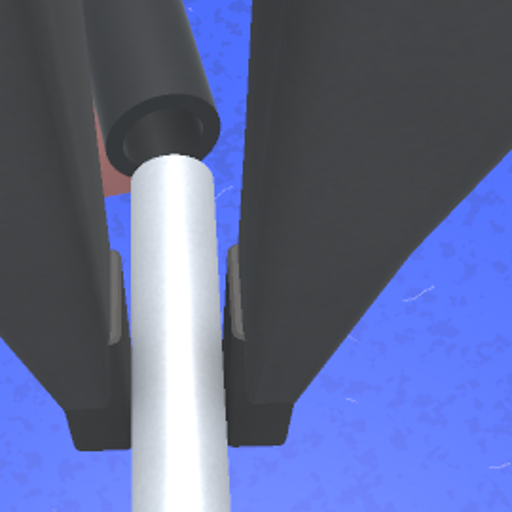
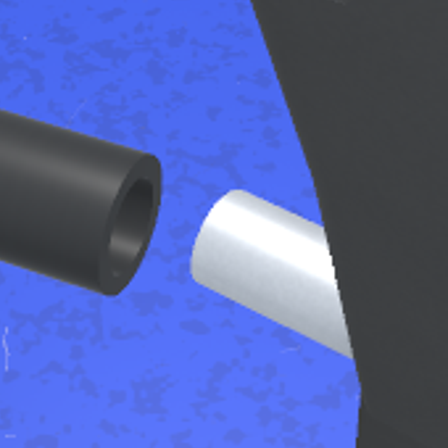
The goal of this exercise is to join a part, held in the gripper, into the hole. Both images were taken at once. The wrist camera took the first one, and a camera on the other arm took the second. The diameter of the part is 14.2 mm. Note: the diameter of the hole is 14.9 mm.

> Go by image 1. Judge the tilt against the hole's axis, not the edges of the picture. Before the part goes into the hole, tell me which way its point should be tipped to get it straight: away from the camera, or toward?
Toward
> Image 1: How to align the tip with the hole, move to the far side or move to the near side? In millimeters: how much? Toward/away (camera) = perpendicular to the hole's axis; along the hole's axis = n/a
Far side, 5 mm
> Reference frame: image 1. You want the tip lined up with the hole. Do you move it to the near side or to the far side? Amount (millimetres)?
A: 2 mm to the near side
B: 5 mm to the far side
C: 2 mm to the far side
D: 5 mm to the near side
B
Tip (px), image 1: (172, 184)
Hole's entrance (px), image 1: (163, 139)
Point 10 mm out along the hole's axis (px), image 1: (175, 181)
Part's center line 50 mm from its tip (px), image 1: (179, 448)
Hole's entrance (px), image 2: (131, 225)
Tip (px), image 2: (220, 236)
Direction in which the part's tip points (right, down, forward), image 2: [-0.81, -0.41, 0.42]
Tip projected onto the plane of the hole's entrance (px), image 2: (125, 207)
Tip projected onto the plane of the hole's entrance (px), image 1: (154, 120)
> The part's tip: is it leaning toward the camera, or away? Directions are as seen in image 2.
away
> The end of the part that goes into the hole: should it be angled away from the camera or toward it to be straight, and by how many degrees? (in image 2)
Toward the camera, 8°
